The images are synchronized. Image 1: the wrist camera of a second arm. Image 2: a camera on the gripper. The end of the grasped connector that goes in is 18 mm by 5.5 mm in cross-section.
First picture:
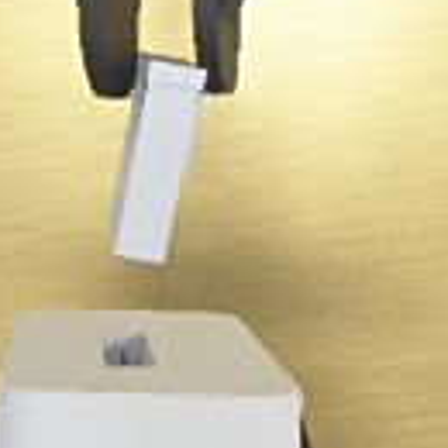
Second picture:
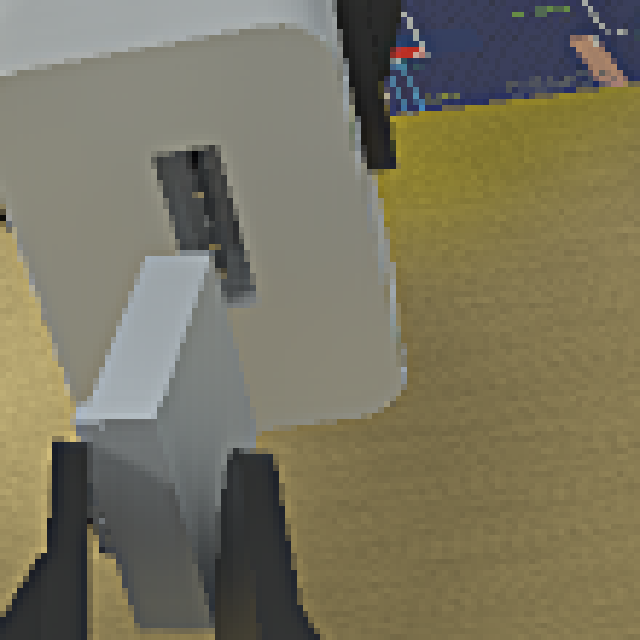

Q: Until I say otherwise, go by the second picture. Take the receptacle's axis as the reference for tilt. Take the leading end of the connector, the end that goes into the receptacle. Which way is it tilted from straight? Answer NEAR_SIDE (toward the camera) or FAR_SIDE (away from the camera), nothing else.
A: FAR_SIDE

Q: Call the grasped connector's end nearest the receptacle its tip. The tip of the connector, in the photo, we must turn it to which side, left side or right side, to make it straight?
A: left

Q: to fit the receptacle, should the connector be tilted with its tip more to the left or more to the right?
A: left

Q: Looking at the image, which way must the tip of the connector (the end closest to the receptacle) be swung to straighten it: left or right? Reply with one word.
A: left

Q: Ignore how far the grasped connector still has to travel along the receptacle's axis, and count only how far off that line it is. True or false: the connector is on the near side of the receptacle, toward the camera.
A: False

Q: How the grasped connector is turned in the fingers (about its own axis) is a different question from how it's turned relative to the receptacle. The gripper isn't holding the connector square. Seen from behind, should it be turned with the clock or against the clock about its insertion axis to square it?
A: It should be turned with the clock.

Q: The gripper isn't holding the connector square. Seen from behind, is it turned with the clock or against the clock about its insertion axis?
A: It's turned against the clock.

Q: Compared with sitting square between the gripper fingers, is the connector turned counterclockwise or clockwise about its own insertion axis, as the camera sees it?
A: Counterclockwise
